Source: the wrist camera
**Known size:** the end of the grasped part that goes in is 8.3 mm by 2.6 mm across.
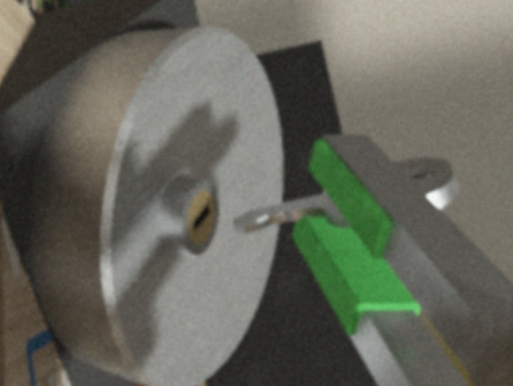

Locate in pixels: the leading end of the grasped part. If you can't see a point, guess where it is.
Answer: (235, 225)
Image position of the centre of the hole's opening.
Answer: (201, 217)
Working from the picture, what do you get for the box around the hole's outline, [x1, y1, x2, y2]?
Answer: [192, 203, 209, 232]
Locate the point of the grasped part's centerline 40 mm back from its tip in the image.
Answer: (413, 185)
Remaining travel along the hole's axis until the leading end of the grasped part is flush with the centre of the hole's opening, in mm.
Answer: 9.7 mm
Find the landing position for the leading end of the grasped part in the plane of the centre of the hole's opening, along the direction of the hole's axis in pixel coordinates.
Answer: (200, 219)
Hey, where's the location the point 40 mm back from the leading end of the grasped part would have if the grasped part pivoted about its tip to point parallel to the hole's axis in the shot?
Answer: (416, 253)
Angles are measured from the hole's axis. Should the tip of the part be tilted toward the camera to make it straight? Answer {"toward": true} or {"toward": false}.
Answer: {"toward": false}
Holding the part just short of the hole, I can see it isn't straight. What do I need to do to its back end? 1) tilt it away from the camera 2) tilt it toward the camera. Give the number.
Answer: 2
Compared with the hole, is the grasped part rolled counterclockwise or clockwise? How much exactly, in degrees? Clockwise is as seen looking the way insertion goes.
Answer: Can't tell exactly from this view: probably between 30 deg clockwise and 1 deg clockwise. A closer look or another angle would help.
